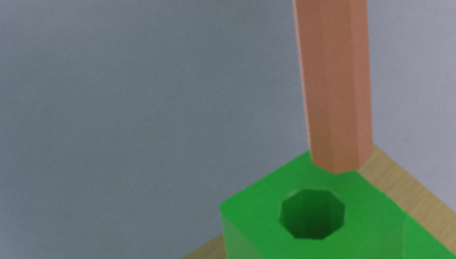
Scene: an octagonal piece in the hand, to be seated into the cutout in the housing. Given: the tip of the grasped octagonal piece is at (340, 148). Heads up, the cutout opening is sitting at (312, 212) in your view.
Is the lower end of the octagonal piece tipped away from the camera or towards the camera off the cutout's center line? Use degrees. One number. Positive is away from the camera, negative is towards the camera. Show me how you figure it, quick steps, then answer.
Lower end at (340, 148)
30 mm back along its center line: (331, 34)
If it were straight, that would be at (337, 31)
The difference has a component of 2.7 px towards the camera
At about 3.75 px/mm, that's 2.7 / 3.75 = 0.7 mm
Its top leans asin(0.7 / 30) = 1° that way, so its lower end points away from the camera
Final answer: 1
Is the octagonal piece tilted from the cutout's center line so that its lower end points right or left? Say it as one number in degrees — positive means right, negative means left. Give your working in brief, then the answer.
Lower end at (340, 148)
30 mm back along its center line: (331, 34)
If it were straight, that would be at (337, 31)
The difference has a component of 5.9 px left
At about 5.74 px/mm, that's 5.9 / 5.74 = 1.0 mm
Its top leans asin(1.0 / 30) = 2° that way, so its lower end points right
Final answer: 2
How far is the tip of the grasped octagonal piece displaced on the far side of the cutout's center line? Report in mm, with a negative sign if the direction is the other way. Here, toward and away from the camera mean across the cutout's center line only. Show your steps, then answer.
Lower end at (340, 148), cutout at (312, 212)
Gap along the axis ≈ 8.0 mm
Pushed straight in, it lands at (341, 176)
Its miss has a component of 34.5 px away from the camera
Scale that way ≈ 3.85 px/mm
Offset = 34.5 / 3.85 = 9.0 mm
Final answer: 9.0
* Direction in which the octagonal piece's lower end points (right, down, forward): [0.01, 0.68, 0.73]
